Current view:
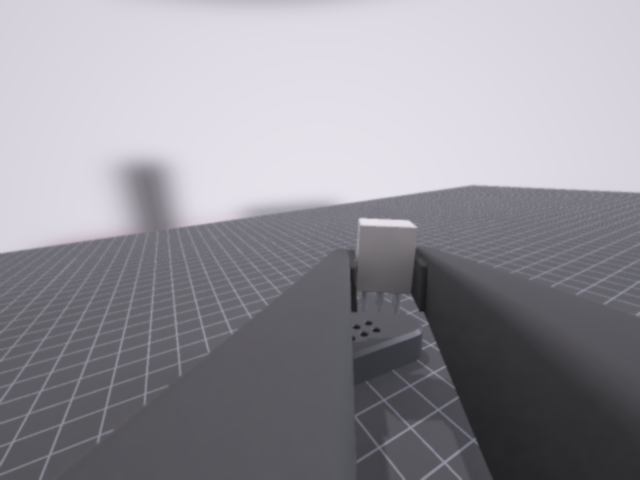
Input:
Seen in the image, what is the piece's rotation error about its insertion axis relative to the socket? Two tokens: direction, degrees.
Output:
clockwise 29
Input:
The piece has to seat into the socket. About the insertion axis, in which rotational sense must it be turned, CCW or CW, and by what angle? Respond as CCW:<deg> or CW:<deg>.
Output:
CCW:29
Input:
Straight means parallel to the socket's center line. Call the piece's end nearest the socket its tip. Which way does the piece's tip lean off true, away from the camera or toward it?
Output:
Toward
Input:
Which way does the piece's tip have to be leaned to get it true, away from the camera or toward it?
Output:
Away
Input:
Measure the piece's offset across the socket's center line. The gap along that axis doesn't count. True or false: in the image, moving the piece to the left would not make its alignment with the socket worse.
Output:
True
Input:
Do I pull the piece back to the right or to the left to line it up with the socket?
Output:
left
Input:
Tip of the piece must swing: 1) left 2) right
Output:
2
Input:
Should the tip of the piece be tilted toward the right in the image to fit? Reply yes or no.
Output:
yes
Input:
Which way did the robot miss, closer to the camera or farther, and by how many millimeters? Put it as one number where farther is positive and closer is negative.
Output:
-4.1 mm
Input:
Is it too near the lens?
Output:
Yes
